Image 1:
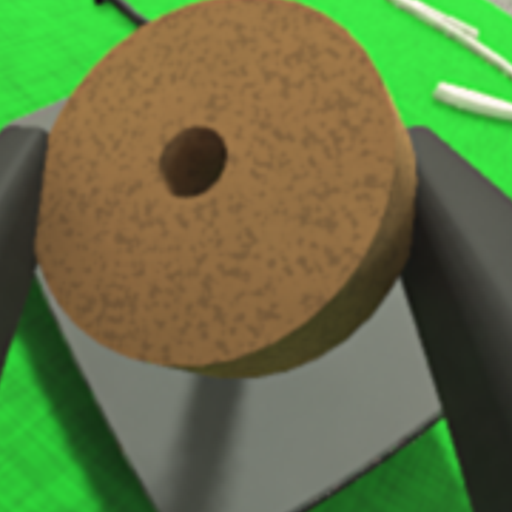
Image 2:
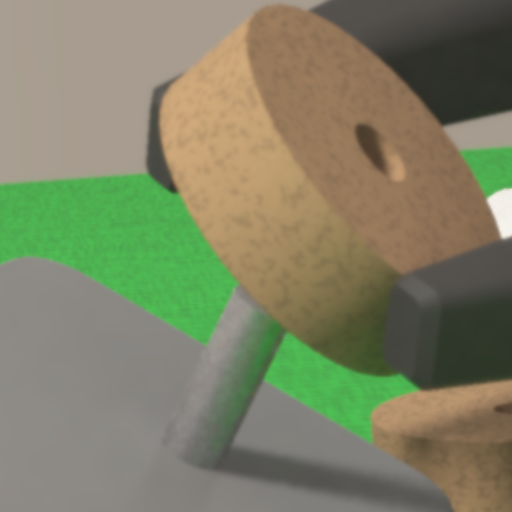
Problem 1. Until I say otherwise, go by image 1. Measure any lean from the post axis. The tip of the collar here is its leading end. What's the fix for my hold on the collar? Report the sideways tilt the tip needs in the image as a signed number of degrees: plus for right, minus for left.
-23°
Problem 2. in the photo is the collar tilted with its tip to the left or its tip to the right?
right
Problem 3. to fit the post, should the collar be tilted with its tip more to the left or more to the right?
left
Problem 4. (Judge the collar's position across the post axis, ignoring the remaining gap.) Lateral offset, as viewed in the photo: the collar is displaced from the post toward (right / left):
Right
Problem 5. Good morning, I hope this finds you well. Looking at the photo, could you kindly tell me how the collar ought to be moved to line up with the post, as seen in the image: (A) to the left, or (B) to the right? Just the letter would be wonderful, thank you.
A
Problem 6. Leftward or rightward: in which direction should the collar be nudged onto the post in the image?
Leftward
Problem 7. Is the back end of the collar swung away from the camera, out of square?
No
